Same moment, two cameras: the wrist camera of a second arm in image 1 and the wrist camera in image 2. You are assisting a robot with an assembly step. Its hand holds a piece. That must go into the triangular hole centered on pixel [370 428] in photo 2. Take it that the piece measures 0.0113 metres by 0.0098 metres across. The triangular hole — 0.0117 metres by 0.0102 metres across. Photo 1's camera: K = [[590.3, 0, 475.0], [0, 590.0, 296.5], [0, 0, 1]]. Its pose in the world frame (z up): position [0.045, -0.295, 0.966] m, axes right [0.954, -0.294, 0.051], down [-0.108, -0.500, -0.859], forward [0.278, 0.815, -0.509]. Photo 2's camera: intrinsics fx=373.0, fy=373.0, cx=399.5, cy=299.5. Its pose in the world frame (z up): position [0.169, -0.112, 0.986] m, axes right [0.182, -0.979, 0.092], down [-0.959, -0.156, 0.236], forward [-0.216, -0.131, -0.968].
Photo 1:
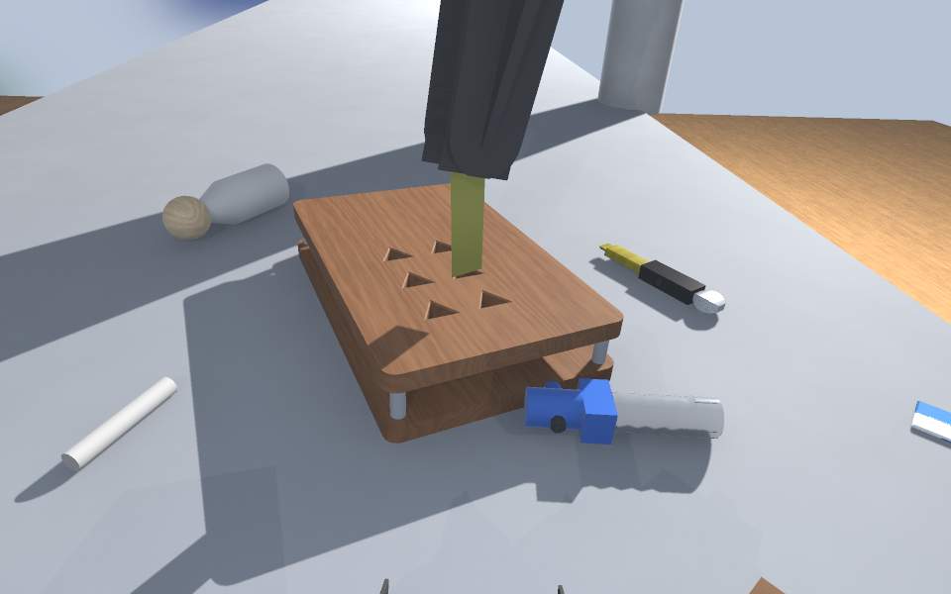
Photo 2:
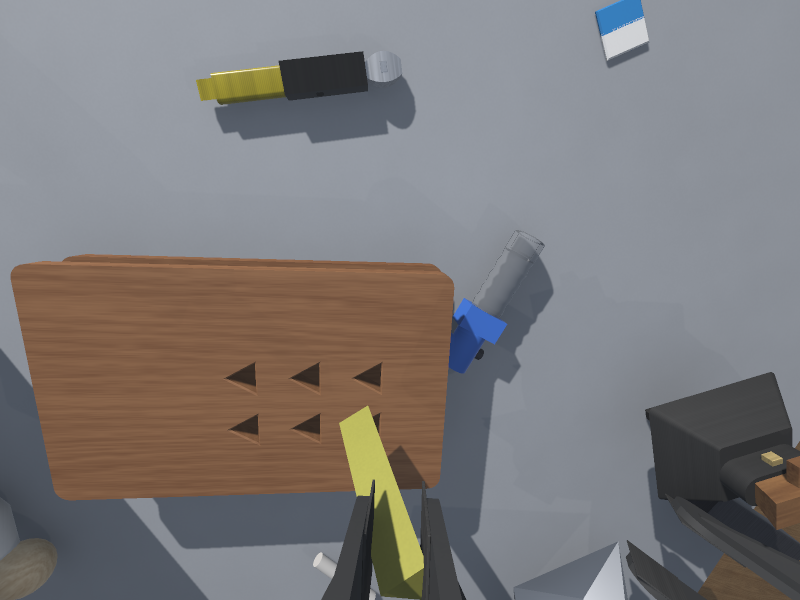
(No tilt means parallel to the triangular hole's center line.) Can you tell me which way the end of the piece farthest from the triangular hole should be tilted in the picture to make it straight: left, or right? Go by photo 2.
Left
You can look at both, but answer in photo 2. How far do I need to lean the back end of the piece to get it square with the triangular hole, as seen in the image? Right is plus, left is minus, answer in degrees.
-12°
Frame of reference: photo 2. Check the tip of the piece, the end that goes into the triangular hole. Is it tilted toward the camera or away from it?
Toward the camera
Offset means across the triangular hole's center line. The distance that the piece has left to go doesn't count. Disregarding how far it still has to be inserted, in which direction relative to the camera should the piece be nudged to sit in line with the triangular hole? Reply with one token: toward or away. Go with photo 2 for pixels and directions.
away
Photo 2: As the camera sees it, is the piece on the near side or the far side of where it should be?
the near side
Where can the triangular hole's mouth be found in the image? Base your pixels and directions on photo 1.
(438,310)
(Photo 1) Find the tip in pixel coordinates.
(463,267)
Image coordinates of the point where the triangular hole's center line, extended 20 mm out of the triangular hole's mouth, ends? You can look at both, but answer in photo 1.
(439,259)
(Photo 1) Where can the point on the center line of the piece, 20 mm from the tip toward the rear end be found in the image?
(463,221)
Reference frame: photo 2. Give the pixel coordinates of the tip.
(358,420)
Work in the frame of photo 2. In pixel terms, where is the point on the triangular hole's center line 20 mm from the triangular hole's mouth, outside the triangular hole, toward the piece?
(371,462)
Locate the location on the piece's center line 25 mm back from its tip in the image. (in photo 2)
(375,477)
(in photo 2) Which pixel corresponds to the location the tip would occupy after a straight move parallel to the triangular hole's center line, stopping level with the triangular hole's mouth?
(358,401)
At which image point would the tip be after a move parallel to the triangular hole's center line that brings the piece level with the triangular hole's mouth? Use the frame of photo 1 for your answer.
(461,298)
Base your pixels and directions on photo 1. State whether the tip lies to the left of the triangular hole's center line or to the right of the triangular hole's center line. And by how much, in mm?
8.1 mm right
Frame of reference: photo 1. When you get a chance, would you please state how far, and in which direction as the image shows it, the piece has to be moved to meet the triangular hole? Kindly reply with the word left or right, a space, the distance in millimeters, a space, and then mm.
left 8.1 mm
